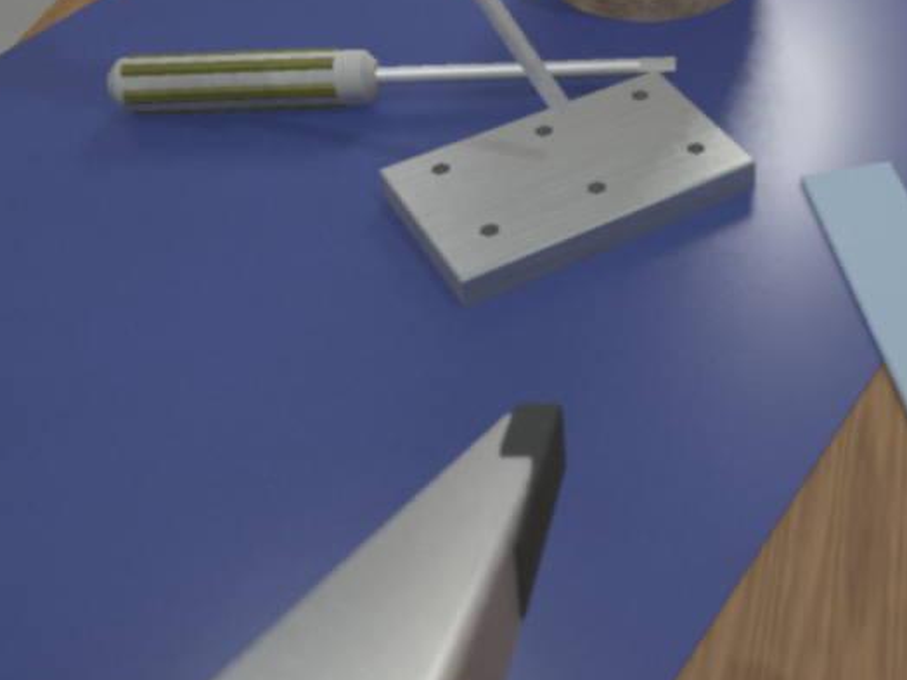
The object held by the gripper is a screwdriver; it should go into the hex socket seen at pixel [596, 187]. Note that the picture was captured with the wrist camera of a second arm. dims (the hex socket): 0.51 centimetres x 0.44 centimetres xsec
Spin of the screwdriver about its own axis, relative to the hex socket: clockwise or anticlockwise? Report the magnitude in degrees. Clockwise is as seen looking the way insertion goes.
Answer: Unclear from this view: probably between 16° clockwise and 18° anticlockwise. I'd look again from closer, or from another side.
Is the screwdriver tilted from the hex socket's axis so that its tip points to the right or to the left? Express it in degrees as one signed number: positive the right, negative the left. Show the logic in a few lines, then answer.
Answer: Tip at [564, 111]
20 mm back along its center line: [516, 41]
If it were straight, that would be at [554, 38]
The difference has a component of 38.9 px to the left
At about 4.38 px/mm, that's 38.9 / 4.38 = 8.9 mm
Its top leans asin(8.9 / 20) = 26° that way, so its tip points to the right
=> 26
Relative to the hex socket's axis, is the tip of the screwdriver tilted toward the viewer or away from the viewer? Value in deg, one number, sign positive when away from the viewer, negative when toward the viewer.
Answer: -14
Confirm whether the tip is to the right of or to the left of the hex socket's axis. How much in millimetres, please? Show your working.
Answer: Tip at [564, 111], hex socket at [596, 187]
Gap along the axis ≈ 15.3 mm
Pushed straight in, it lands at [570, 162]
Its miss has a component of 22.7 px to the left
Scale that way ≈ 4.08 px/mm
Offset = 22.7 / 4.08 = 5.6 mm
=> left, 5.6 mm
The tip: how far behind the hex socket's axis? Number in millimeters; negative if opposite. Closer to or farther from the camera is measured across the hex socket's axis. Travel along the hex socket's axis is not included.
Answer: 11.1
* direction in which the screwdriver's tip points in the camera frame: [0.47, 0.70, 0.53]
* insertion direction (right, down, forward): [0.00, 0.70, 0.72]
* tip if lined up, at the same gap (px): [590, 136]
